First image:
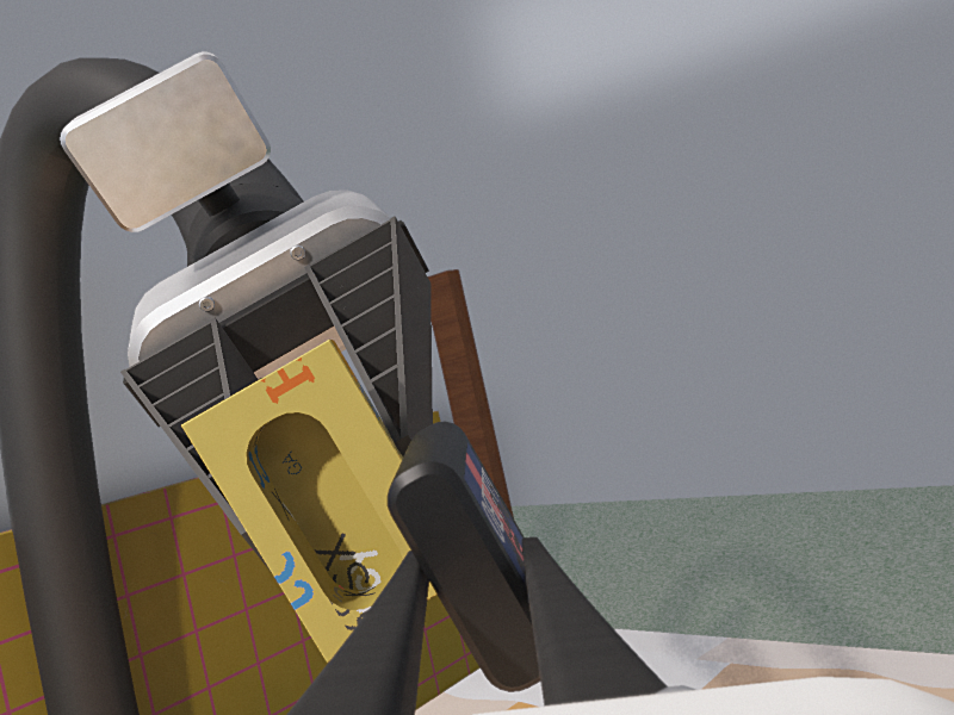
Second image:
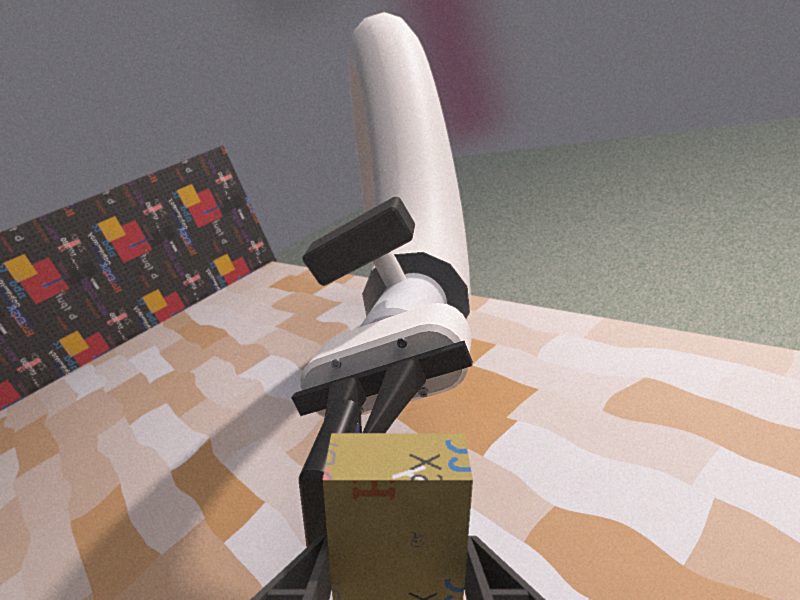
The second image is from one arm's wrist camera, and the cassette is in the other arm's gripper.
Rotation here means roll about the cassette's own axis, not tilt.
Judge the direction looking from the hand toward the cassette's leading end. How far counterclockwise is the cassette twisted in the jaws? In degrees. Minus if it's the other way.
23
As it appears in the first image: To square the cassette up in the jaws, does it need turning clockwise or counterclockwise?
Clockwise
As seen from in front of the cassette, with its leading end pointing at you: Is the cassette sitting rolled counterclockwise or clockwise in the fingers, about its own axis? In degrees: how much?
Clockwise, 23°
